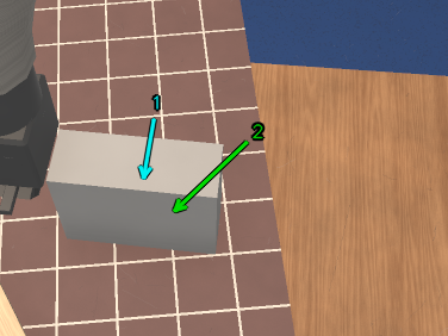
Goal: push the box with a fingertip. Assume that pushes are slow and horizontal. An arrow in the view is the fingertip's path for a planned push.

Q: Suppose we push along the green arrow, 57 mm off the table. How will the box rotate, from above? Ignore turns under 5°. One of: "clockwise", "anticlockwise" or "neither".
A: clockwise
